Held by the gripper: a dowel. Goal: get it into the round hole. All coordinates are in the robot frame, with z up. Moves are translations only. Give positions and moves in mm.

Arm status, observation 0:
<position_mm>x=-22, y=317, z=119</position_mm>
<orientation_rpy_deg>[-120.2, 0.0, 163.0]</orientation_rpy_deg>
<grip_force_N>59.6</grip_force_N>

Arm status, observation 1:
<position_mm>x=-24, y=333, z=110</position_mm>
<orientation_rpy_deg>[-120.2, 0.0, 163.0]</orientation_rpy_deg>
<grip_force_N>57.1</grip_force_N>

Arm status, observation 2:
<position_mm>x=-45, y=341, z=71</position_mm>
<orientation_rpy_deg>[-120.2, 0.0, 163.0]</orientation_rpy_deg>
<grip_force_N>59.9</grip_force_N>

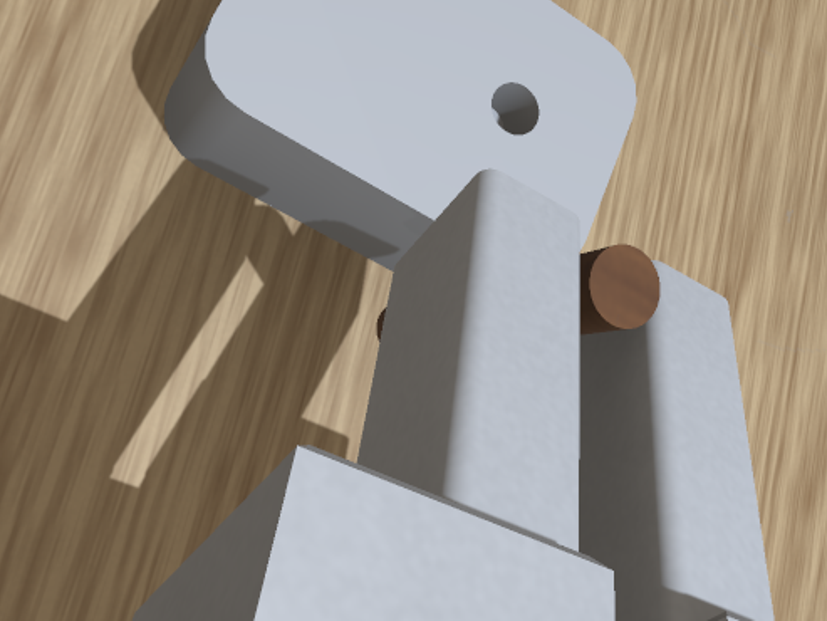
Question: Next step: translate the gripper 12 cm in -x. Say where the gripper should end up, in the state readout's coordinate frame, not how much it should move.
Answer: x=-165, y=341, z=71
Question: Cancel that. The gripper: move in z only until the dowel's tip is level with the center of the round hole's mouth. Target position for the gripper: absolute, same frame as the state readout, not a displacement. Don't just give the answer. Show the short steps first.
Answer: Now at x=-45, y=341, z=71
Move by x=0, y=0, z=-1
x: -45 + 0 = -45
y: 341 + 0 = 341
z: 71 - 1 = 70
Answer: x=-45, y=341, z=70
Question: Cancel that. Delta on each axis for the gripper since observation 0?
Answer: x=-23, y=24, z=-48
